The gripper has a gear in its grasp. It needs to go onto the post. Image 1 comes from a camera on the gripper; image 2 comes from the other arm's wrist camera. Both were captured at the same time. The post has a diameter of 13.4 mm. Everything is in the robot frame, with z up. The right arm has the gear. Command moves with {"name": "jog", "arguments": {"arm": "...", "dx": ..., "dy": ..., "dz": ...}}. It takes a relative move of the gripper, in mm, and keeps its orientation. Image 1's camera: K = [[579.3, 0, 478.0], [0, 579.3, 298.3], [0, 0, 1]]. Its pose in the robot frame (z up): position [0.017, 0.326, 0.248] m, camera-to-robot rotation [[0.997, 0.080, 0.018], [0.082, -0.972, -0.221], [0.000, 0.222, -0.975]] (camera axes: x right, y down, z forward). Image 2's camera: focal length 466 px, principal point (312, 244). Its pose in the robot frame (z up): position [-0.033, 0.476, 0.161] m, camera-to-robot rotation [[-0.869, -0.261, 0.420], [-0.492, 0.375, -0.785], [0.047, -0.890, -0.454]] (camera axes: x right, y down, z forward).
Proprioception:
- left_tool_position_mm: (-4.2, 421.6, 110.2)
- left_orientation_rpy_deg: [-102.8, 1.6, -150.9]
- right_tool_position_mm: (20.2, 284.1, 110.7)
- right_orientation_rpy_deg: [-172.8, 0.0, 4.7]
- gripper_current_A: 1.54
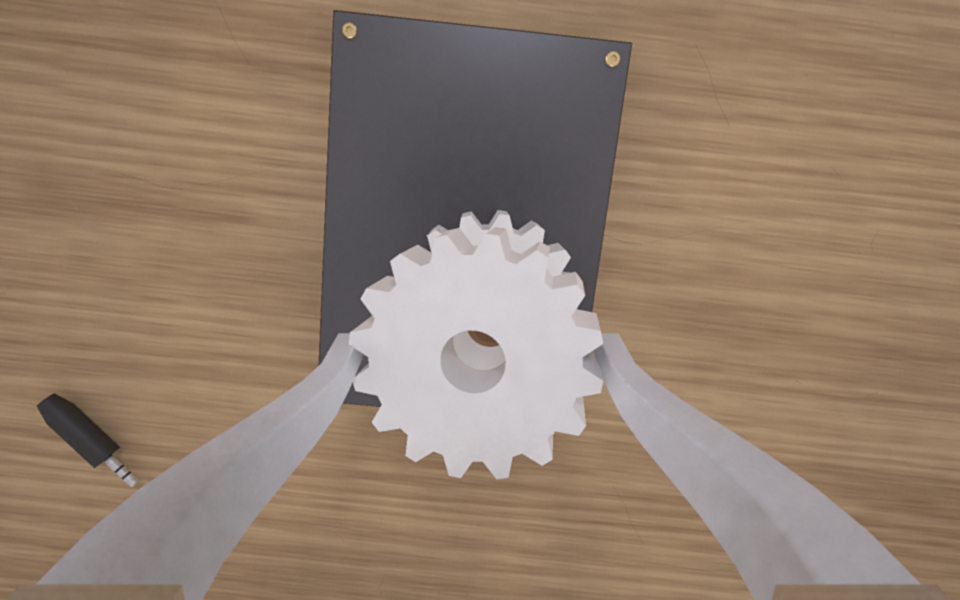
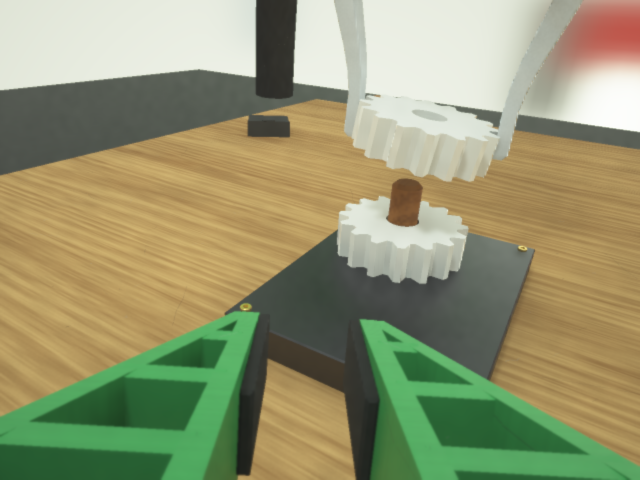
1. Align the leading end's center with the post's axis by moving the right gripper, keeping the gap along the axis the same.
{"name": "jog", "arguments": {"arm": "right", "dx": 2.3, "dy": 0.7, "dz": 0.0}}
